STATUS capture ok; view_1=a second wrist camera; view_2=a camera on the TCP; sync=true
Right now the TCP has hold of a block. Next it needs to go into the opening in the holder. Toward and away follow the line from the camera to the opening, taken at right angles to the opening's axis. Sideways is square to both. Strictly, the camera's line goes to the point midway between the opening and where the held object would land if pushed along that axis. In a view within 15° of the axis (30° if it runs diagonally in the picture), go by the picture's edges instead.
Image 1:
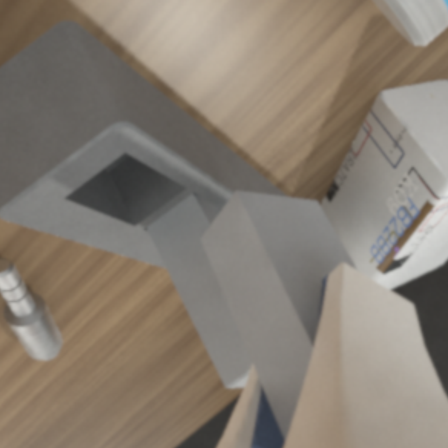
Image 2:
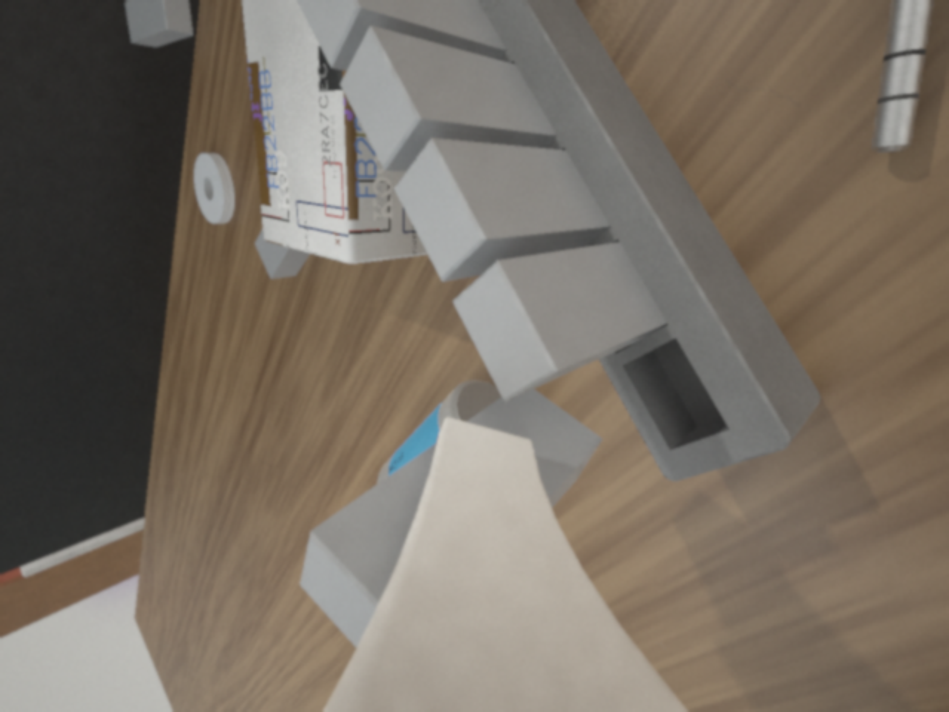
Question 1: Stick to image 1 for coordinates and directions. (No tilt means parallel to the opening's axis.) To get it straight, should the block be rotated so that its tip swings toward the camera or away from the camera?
Toward the camera
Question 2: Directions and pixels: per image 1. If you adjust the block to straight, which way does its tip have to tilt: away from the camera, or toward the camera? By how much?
Toward the camera, 7 degrees
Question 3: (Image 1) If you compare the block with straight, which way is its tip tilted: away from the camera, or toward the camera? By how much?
Away from the camera, 7 degrees
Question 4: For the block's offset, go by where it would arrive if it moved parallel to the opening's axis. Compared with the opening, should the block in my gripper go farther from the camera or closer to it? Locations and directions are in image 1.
It should go farther from the camera.
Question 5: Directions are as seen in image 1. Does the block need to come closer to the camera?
No.
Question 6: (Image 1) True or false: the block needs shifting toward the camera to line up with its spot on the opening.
False
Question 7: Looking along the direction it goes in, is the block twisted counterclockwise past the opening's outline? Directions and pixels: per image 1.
Yes.
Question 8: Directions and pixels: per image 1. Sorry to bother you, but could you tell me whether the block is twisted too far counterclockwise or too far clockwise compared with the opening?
Counterclockwise
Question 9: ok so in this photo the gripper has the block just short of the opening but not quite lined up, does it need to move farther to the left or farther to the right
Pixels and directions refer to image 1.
farther to the left
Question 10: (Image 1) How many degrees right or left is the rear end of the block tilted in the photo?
4° left.
